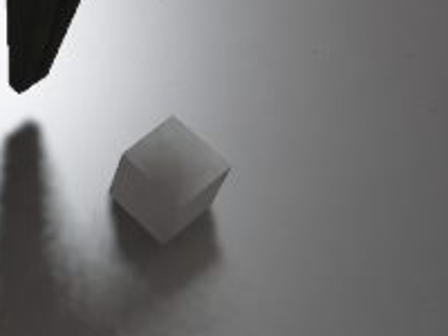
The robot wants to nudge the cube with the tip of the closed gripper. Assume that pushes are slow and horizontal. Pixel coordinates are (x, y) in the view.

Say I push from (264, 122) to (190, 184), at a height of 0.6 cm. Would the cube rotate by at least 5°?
Yes.
